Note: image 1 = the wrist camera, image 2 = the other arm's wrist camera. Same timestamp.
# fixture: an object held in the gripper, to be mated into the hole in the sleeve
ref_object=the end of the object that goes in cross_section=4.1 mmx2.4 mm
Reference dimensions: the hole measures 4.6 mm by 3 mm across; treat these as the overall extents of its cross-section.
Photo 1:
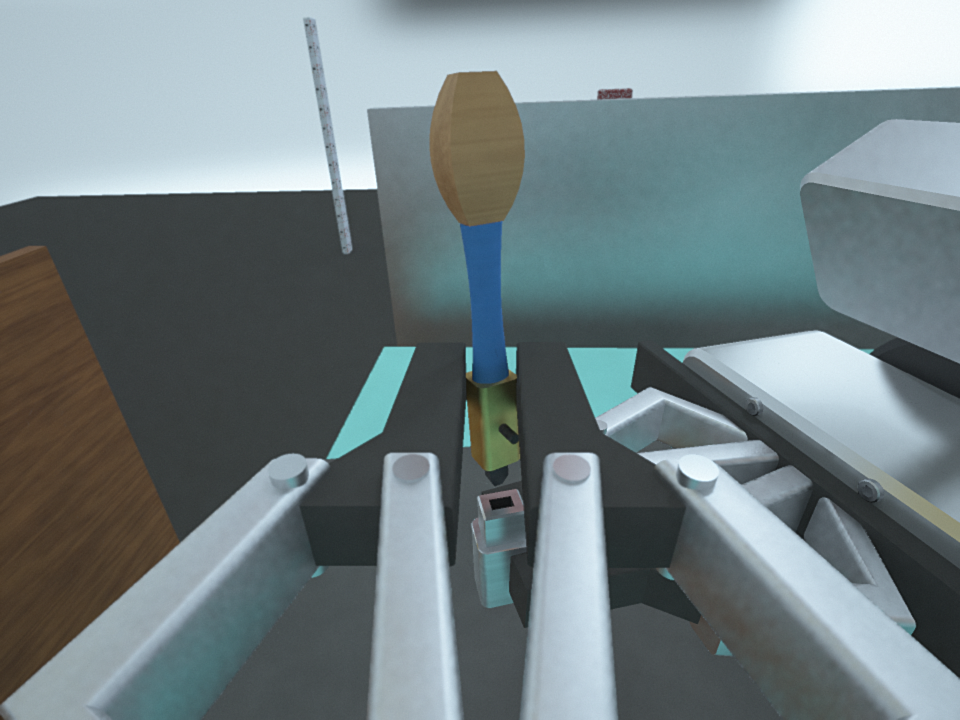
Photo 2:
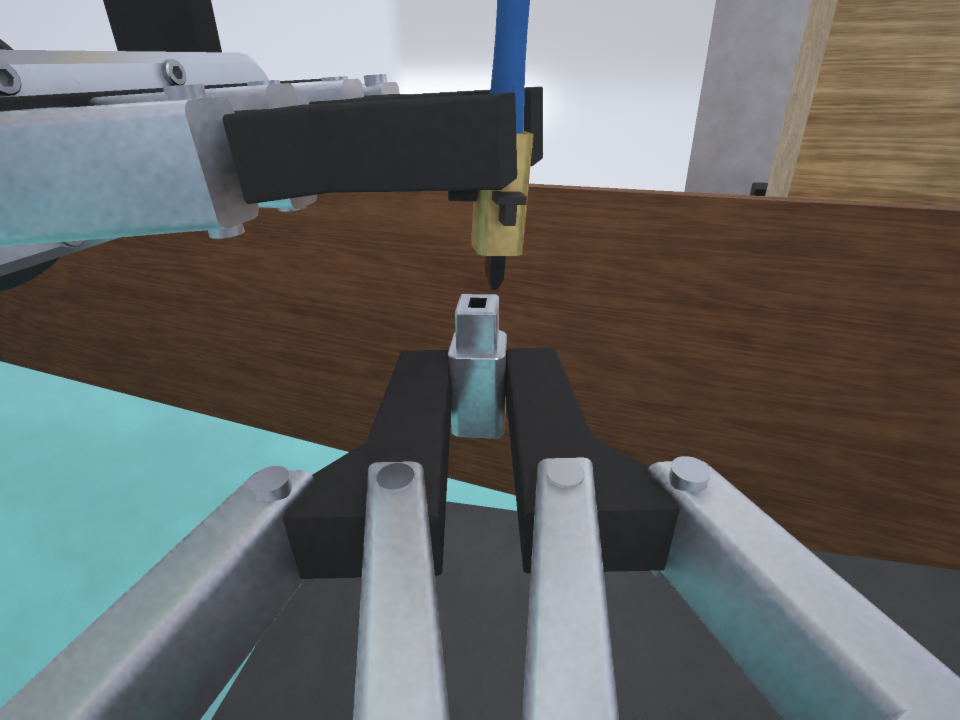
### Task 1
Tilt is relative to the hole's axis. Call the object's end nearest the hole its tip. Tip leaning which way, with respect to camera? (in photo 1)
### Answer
Toward the camera.

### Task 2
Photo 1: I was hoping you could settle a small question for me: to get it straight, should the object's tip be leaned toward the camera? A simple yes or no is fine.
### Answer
No

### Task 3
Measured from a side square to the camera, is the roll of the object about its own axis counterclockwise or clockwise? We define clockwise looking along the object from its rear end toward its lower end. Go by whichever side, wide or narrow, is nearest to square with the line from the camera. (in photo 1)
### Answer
counterclockwise

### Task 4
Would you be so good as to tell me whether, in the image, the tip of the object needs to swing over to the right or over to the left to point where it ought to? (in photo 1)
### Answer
It needs to swing 2° over to the left.

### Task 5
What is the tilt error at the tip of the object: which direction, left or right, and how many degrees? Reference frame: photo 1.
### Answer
Right, 2°

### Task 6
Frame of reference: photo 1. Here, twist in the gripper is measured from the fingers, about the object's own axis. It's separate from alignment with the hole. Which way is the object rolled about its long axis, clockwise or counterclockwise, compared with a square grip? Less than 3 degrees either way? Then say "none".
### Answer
counterclockwise

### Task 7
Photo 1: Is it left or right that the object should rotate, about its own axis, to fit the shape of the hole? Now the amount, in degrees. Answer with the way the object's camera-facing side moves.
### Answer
left, 15 degrees

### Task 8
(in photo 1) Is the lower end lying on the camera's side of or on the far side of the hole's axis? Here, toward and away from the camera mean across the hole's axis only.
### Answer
far side

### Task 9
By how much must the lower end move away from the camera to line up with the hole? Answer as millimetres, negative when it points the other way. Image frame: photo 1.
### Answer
-2.6
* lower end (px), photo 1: (497, 483)
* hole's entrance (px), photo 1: (501, 502)
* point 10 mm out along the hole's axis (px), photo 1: (500, 464)
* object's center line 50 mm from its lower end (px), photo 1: (482, 236)
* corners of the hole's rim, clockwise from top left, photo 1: (488, 499), (510, 495), (514, 506), (492, 510)
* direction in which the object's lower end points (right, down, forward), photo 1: [0.06, 0.90, 0.43]
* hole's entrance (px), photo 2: (477, 302)
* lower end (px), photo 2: (493, 287)
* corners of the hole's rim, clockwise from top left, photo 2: (470, 297), (487, 297), (485, 308), (467, 307)
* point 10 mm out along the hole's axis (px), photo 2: (476, 246)
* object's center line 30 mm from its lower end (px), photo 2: (507, 91)
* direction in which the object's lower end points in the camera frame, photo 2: [-0.05, 0.88, 0.47]
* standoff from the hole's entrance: 2.7 mm
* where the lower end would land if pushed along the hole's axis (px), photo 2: (493, 302)
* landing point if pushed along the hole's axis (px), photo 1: (497, 493)

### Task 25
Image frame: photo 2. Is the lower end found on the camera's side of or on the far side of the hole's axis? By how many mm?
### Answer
camera's side, 0.1 mm
